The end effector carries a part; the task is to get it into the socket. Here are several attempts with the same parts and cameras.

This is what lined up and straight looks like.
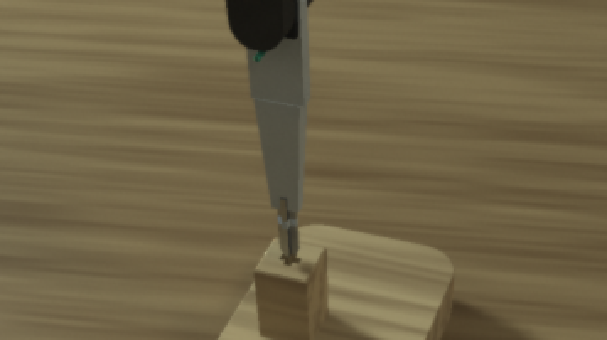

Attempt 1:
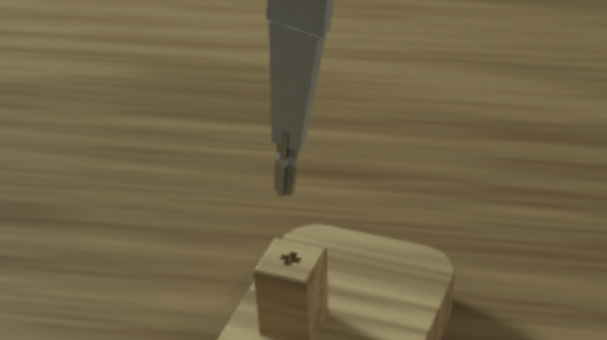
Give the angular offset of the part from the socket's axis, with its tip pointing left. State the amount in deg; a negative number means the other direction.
7

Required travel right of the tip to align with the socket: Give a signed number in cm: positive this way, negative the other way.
0.05

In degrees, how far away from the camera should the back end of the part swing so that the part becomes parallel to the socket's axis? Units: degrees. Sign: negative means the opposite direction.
4

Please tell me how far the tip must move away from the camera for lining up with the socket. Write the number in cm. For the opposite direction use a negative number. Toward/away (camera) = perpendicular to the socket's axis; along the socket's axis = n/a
0.11

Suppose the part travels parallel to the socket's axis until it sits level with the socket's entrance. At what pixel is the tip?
(288, 262)

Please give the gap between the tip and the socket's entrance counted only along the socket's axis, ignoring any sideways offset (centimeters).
1.70

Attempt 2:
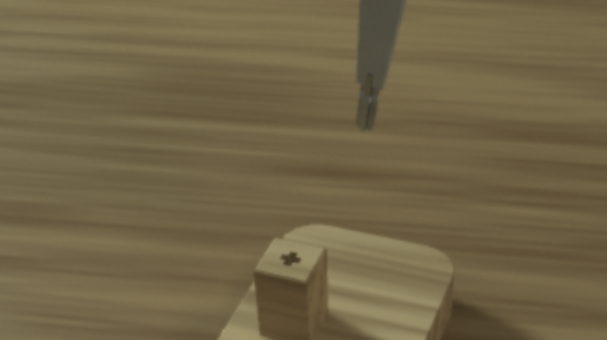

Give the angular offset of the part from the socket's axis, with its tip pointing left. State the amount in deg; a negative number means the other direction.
6

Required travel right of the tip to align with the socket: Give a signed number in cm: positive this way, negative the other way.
-1.60

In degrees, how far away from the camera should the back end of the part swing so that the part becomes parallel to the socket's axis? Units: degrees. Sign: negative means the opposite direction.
6

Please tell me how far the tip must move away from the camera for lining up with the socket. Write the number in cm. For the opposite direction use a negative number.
-2.87

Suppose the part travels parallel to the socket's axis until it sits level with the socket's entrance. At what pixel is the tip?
(364, 173)

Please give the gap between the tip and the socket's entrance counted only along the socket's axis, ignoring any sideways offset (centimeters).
1.16

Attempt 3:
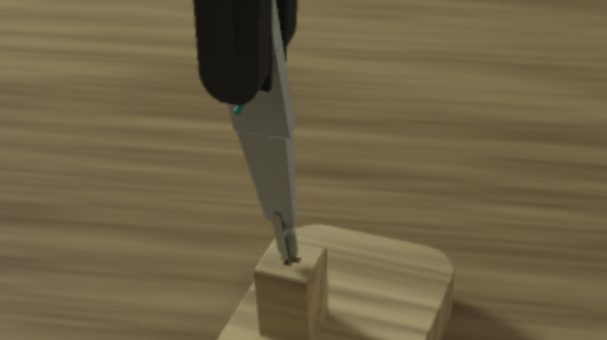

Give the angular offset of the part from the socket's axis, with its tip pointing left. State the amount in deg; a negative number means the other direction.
-5

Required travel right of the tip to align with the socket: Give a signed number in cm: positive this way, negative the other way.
0.02

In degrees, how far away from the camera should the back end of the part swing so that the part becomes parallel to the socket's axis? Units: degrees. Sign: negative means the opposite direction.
13

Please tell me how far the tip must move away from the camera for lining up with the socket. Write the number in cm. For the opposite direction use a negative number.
0.10

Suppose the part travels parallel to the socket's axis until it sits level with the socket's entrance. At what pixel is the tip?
(289, 262)

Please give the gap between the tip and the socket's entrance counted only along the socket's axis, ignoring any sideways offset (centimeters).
0.20

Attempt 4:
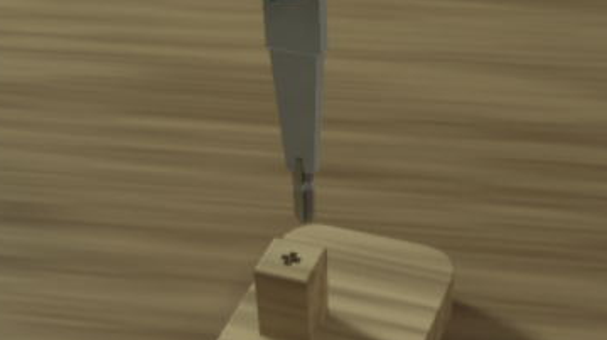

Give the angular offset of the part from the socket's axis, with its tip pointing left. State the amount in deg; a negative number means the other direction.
0

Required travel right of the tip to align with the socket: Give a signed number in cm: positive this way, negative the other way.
-0.33

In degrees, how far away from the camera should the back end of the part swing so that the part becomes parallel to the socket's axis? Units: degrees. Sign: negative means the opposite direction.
-4

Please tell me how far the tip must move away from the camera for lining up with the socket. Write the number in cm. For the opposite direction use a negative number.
0.12

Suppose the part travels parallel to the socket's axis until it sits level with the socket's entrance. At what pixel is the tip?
(307, 261)

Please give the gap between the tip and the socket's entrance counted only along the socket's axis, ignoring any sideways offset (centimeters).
1.04

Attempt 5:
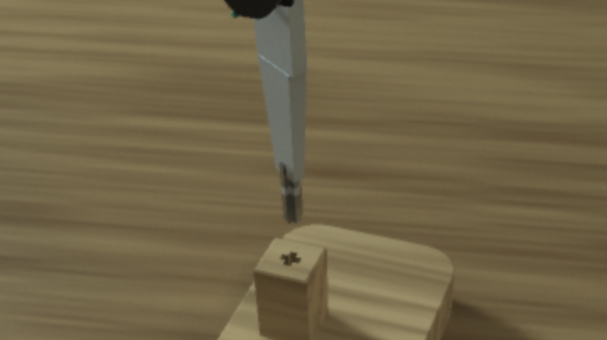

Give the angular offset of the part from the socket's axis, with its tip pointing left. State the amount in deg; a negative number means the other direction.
-1

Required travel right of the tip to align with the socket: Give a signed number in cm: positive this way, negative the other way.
-0.11

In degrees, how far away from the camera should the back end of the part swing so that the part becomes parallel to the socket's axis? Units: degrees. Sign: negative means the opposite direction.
3

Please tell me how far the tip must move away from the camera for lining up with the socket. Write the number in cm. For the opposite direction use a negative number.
-0.02

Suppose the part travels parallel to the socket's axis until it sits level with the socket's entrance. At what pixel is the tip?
(295, 257)

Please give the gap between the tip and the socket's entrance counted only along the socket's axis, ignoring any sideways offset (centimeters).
0.95

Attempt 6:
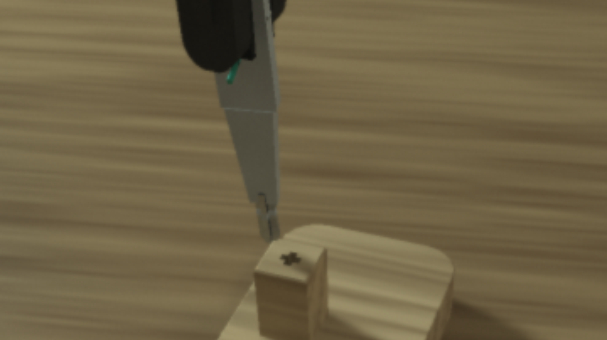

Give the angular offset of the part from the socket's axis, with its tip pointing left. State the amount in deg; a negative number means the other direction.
-3

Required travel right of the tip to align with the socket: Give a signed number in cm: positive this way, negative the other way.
0.37

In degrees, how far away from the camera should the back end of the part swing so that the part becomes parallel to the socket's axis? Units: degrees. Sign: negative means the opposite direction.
9

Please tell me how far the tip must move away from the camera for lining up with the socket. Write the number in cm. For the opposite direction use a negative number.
-0.40

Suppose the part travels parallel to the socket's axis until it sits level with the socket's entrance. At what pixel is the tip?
(271, 247)

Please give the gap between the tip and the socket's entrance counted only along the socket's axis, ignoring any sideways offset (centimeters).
0.23

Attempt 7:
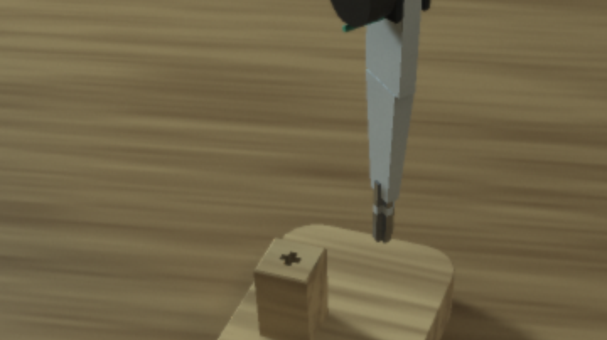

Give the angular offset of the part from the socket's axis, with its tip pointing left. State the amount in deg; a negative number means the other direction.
1

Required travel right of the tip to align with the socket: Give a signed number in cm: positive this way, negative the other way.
-1.79

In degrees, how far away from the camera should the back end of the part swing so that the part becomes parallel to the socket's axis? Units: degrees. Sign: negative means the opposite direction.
5

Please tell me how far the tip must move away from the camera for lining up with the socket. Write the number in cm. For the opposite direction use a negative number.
0.84

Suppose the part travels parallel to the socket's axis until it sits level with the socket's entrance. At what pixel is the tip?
(381, 284)

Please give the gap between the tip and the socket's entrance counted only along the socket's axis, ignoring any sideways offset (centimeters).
1.12
